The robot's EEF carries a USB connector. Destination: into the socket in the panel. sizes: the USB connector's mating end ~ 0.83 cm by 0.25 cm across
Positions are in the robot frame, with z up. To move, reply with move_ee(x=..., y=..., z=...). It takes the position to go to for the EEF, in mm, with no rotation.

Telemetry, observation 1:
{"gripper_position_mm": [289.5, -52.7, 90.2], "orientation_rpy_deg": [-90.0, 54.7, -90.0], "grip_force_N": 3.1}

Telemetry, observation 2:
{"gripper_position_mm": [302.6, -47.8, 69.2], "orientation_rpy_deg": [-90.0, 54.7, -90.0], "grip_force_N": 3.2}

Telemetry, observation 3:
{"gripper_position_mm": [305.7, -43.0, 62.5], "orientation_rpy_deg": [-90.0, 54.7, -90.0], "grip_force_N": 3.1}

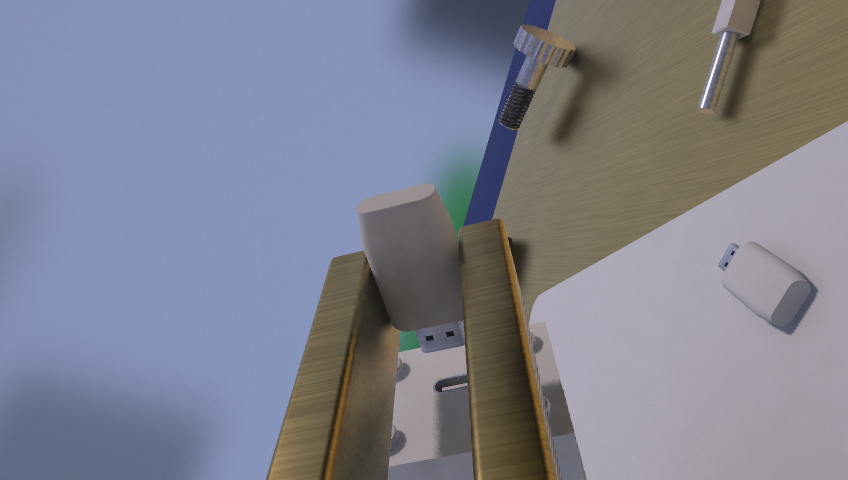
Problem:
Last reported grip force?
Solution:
3.1 N
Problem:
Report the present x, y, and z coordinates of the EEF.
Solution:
[305.7, -43.0, 62.5]
